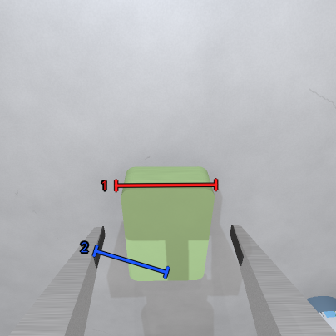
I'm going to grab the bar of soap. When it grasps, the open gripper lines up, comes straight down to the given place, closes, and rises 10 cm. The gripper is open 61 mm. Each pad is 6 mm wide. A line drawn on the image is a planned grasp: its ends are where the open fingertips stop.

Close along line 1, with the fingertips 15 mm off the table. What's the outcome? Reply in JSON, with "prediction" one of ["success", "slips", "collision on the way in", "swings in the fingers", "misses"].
{"prediction": "success"}
